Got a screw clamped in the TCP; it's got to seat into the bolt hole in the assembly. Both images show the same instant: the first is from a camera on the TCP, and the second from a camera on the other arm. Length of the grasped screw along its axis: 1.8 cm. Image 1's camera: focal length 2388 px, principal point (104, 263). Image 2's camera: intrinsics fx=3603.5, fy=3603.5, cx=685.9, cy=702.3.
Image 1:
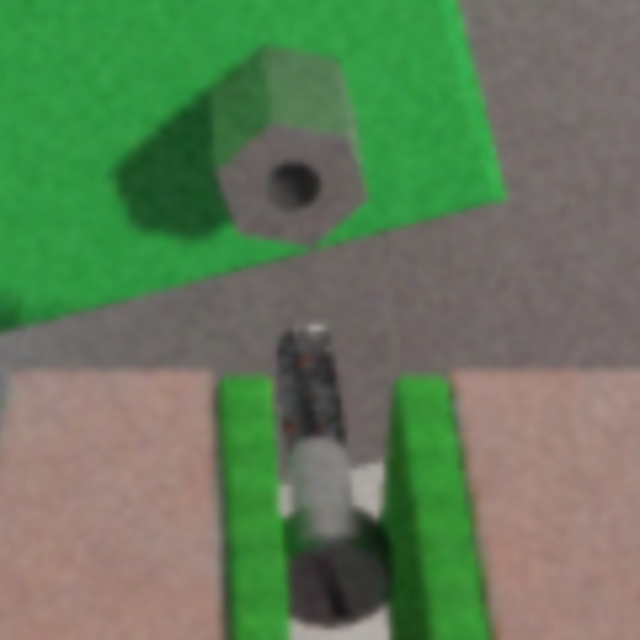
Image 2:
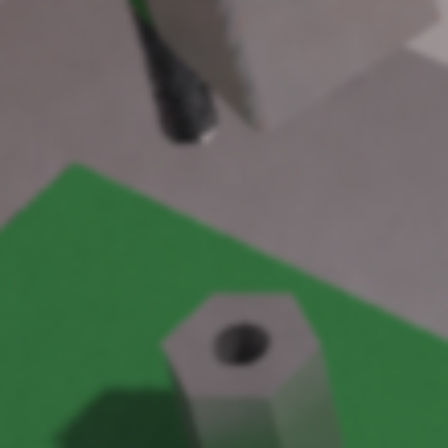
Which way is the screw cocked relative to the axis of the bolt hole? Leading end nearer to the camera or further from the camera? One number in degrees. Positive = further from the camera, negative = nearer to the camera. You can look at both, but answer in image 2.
0

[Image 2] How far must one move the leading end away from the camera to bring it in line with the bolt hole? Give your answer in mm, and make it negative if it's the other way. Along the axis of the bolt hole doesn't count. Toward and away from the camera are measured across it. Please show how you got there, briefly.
Image 2: leading end at (190, 127), bolt hole at (240, 344)
Image 1: leading end at (304, 345), bolt hole at (292, 186)
Let g be the gap along the axis, d the offset away from image 2's camera, and s the offset to the right in image 2
s ≈ 0.2 mm
In image 2 it looks 11.3 mm out along the axis: 0.71 g + 0.71 d = 11.3
In image 1 it looks 8.1 mm out along the axis: 0.55 g - 0.42 d - 0.72 s = 8.1
Solving: g = 15.4 mm, d = 0.5 mm
Answer: -0.5
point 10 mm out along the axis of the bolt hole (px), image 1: (304, 290)
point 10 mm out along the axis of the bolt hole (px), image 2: (207, 211)
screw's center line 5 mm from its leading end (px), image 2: (171, 53)
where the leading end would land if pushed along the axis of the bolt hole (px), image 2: (243, 337)
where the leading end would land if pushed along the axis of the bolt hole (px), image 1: (286, 180)

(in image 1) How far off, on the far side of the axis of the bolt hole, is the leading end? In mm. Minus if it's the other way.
-0.5
